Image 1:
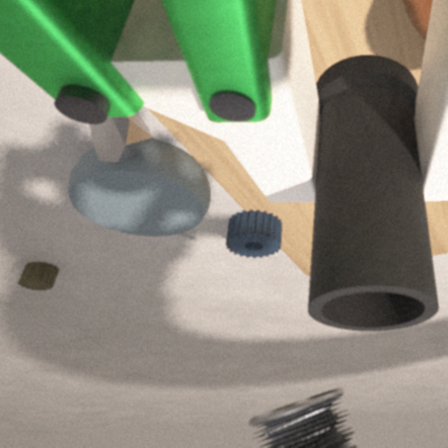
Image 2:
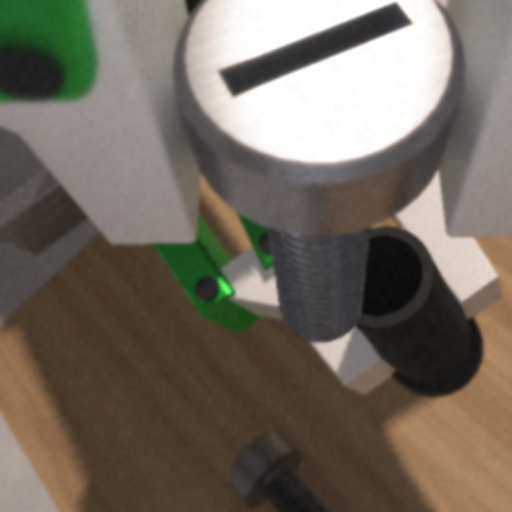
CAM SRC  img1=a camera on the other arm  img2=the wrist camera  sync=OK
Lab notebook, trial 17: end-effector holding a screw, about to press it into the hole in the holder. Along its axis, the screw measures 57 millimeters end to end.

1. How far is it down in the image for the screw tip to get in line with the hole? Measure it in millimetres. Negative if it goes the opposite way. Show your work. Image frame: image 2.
Leading end at [319, 304], hole at [380, 275]
Gap along the axis ≈ 9.7 mm
Pushed straight in, it lands at [340, 325]
Its miss has a component of 44.7 px down in the image
Scale that way ≈ 6.12 px/mm
Offset = 44.7 / 6.12 = 7.3 mm
So: -7.3
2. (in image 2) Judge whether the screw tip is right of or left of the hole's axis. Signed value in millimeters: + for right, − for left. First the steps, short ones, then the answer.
Leading end at [319, 304], hole at [380, 275]
Gap along the axis ≈ 9.7 mm
Pushed straight in, it lands at [340, 325]
Its miss has a component of 41.9 px left
Scale that way ≈ 6.26 px/mm
Offset = 41.9 / 6.26 = 6.7 mm
So: -6.7
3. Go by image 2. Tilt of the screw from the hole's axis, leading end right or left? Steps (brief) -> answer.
Leading end at [319, 304]
50 mm back along its center line: [318, 97]
If it were straight, that would be at [132, 119]
The difference has a component of 176.2 px right
At about 10.72 px/mm, that's 176.2 / 10.72 = 16.4 mm
Its tail end leans asin(16.4 / 50) = 19° that way, so its leading end points left
So: Left
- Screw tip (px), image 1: [296, 402]
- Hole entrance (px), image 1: [373, 311]
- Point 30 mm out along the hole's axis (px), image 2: [315, 187]
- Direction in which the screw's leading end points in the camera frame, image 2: [0.04, 0.49, 0.87]
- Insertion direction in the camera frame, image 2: [0.36, 0.46, 0.81]
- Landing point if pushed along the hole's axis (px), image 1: [302, 320]
